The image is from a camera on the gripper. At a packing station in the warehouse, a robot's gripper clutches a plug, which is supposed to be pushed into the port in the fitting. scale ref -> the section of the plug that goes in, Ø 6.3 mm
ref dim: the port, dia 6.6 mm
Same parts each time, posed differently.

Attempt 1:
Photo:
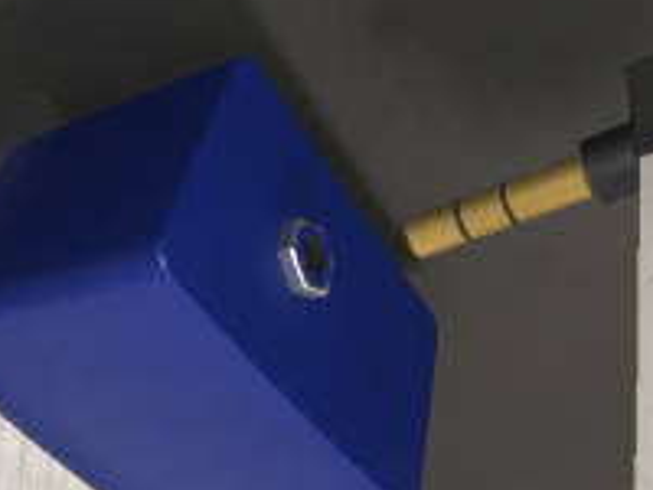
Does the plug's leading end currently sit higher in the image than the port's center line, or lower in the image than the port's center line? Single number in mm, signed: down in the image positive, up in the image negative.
1

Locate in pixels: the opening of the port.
(314, 256)

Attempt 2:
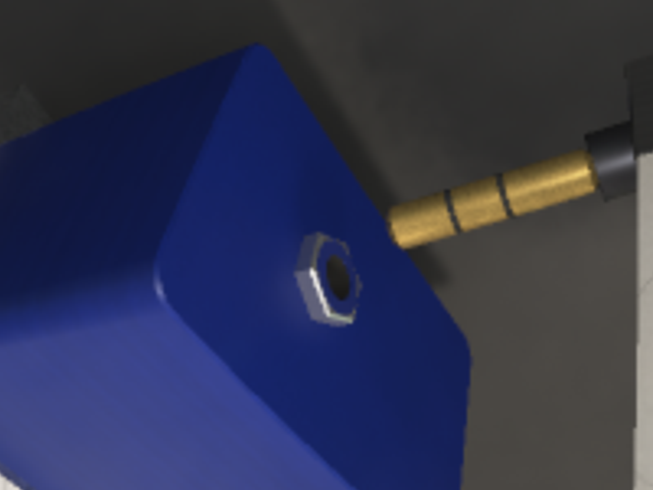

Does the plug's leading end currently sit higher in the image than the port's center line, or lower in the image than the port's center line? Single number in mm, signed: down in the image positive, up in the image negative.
-5

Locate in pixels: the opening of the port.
(338, 277)

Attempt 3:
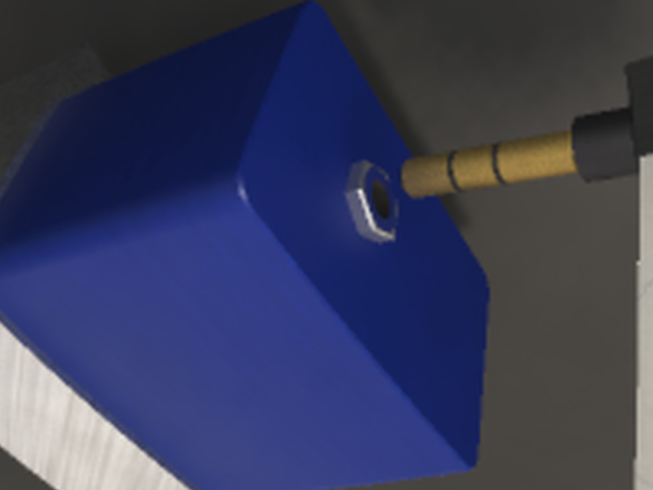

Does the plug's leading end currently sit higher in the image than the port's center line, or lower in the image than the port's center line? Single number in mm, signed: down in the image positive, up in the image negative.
-2

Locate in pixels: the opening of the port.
(380, 199)

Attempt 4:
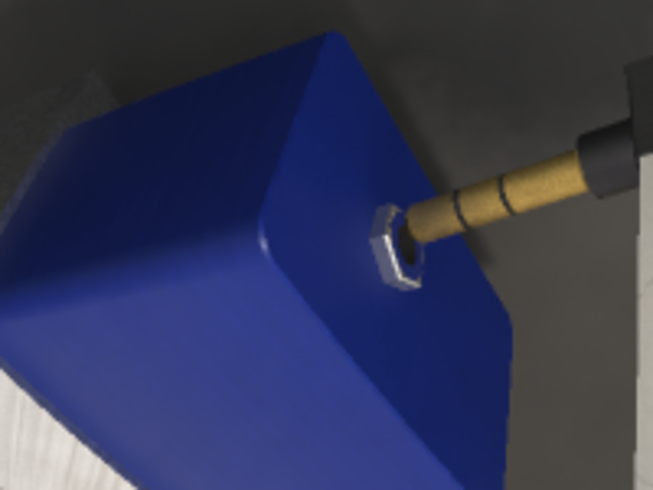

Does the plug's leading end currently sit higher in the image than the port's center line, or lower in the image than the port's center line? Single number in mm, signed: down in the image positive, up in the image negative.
-3

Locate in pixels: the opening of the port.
(407, 245)

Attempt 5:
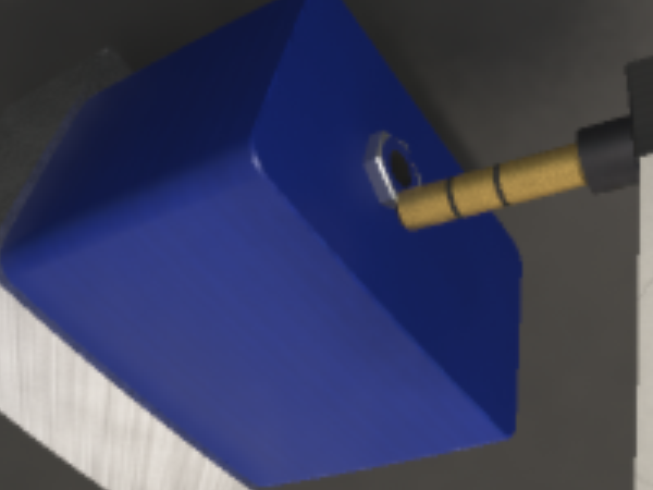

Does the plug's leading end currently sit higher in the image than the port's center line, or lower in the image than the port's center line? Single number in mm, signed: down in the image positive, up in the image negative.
7

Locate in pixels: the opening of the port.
(400, 168)

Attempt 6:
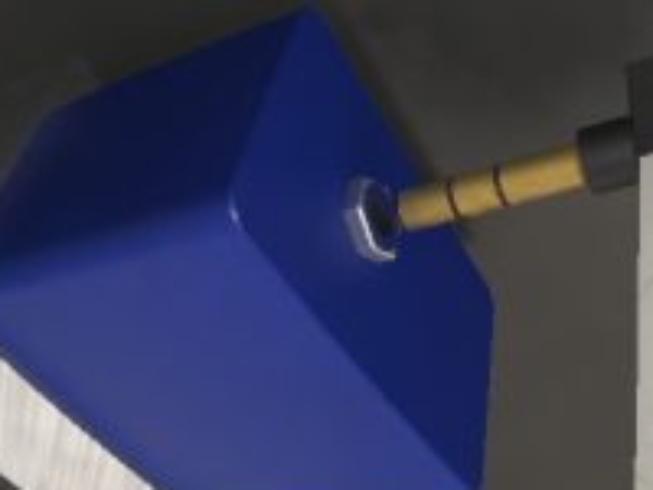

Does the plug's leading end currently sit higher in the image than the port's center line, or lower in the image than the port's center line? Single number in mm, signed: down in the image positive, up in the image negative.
0

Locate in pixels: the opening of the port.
(381, 217)

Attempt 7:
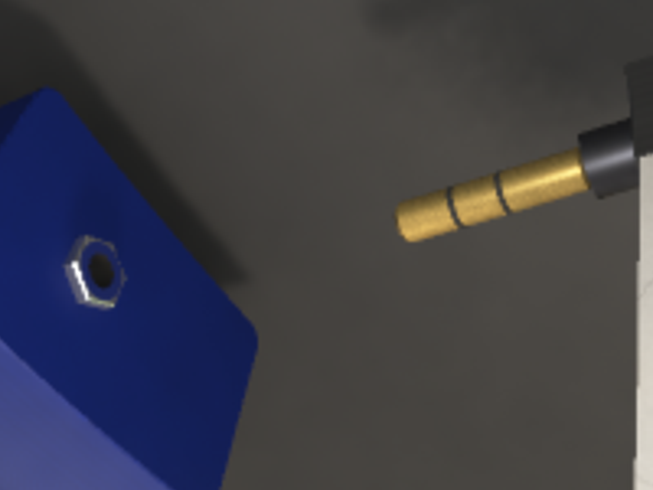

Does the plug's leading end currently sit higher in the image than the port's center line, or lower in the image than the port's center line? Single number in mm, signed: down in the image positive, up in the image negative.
5

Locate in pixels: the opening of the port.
(101, 270)

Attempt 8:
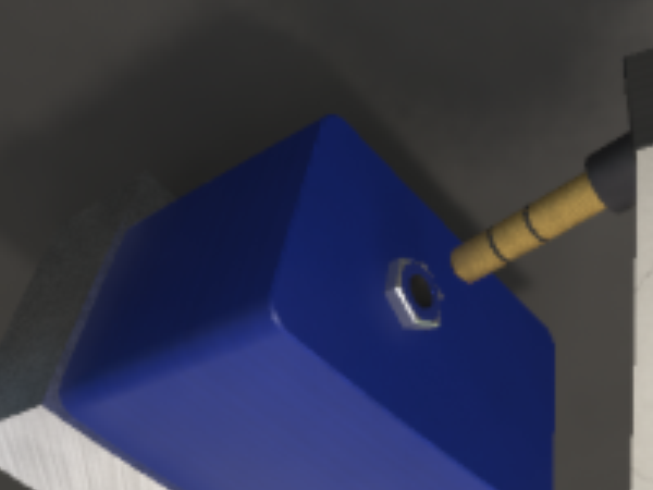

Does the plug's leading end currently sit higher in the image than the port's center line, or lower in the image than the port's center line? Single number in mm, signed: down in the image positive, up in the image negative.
-1

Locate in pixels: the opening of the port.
(421, 291)
